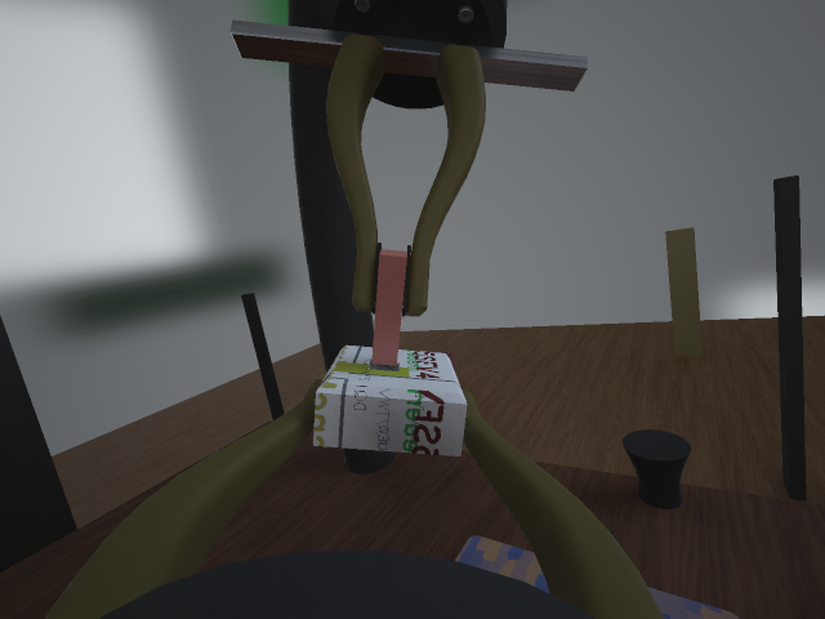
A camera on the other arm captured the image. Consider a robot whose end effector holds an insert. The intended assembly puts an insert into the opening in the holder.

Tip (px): [384, 359]
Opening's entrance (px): [384, 365]
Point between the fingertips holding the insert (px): [388, 312]
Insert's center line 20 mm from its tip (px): [389, 301]
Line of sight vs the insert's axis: 62 degrees
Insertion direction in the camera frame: [-0.09, 0.98, 0.17]
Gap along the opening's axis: 1.8 mm
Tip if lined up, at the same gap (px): [384, 360]
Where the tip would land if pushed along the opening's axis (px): [384, 364]

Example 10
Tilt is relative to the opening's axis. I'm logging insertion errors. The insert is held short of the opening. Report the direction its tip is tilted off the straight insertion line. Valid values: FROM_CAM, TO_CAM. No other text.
FROM_CAM

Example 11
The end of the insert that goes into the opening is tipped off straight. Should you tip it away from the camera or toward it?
toward

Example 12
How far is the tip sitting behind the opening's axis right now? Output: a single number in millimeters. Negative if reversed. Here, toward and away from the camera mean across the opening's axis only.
1.4

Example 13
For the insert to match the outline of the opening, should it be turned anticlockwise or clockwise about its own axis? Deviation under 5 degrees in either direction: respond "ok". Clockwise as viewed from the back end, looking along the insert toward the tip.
ok

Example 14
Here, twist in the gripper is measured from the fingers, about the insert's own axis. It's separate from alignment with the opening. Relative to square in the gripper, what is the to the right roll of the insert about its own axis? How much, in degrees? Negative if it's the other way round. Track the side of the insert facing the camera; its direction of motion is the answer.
0
